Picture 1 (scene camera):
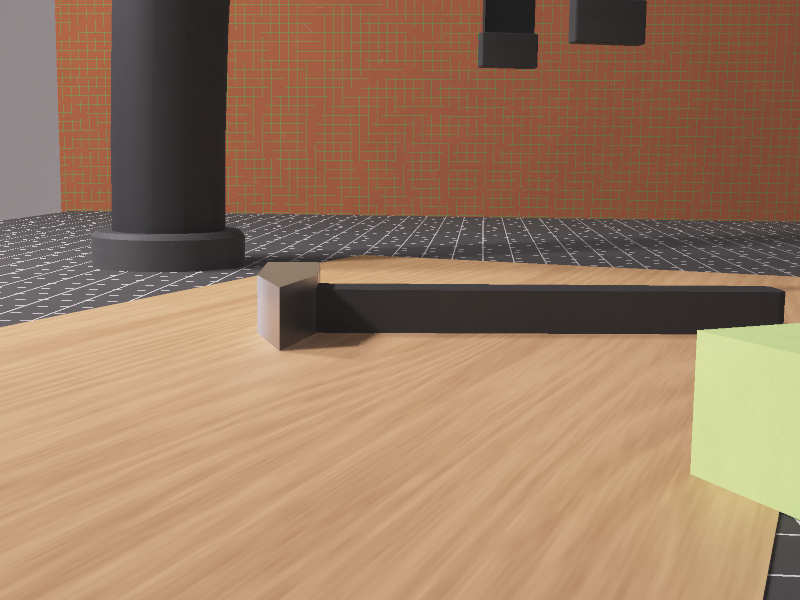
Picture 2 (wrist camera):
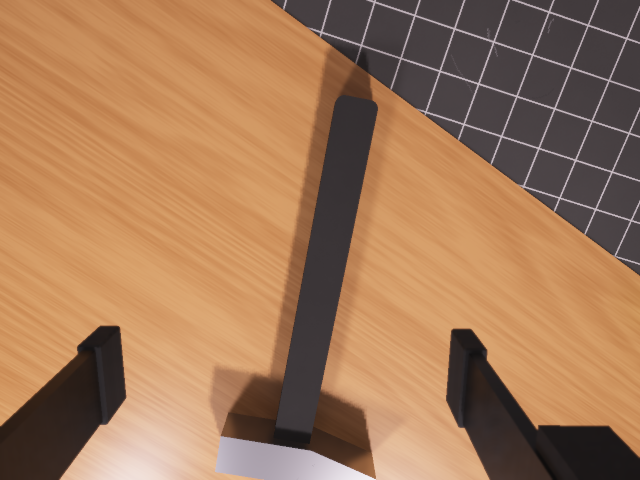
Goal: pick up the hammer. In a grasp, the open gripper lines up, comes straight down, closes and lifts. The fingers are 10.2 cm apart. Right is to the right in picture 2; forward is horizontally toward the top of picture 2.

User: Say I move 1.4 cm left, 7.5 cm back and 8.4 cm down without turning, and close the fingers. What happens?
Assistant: A finger catches its edge, and pushes it aside.

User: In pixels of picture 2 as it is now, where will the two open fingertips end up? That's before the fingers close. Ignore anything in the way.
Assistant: (174, 419) and (371, 420)

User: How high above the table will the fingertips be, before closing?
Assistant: 2.0 cm

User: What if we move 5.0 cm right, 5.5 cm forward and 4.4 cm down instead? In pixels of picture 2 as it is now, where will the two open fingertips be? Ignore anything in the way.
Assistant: (288, 173) and (558, 175)

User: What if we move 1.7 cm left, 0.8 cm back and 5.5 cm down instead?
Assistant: (136, 318) and (374, 320)

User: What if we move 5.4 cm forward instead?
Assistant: (107, 190) and (459, 193)

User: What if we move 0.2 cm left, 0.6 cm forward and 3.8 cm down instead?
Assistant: (154, 302) and (417, 304)

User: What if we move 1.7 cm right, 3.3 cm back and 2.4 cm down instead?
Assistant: (201, 413) and (470, 415)

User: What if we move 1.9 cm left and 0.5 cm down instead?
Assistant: (72, 354) and (385, 357)

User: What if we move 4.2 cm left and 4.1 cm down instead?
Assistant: (58, 314) and (314, 316)

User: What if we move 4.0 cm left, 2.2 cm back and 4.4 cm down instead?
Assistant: (74, 360) and (321, 362)
